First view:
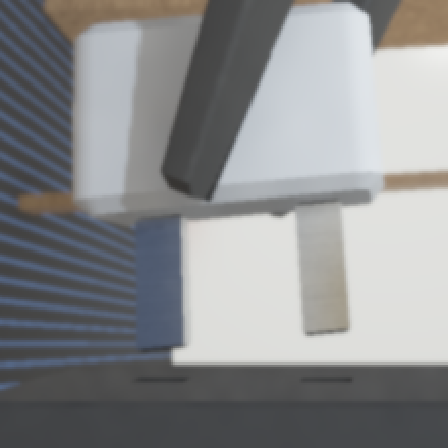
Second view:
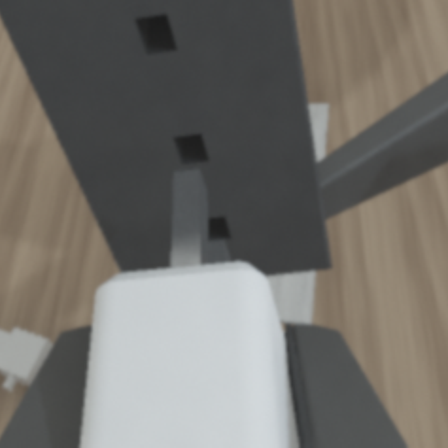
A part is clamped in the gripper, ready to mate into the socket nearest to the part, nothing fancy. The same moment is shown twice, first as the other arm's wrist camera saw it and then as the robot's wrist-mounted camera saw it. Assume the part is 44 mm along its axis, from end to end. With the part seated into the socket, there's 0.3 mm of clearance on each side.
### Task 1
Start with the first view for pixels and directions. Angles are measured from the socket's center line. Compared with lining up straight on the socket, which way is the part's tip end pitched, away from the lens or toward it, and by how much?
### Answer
Toward the lens, 2°
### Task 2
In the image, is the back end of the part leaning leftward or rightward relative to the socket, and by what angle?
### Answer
Leftward, 5°
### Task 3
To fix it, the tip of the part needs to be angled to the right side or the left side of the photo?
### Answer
It needs to be angled to the left side.
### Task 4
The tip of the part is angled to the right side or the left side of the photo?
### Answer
It is angled to the right side.
